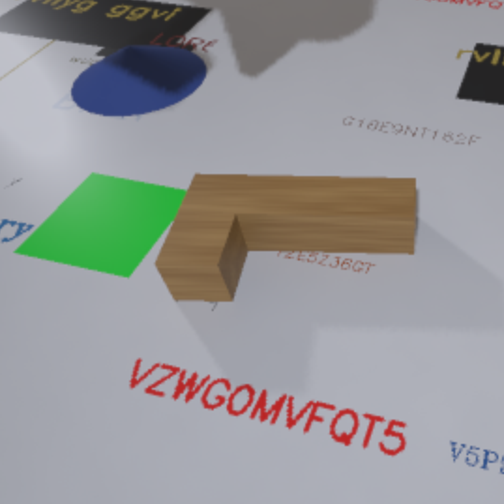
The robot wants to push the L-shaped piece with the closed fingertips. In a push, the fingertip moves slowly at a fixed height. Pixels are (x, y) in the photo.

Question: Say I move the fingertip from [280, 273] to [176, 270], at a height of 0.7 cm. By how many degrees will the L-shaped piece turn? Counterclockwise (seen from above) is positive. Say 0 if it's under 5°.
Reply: -27
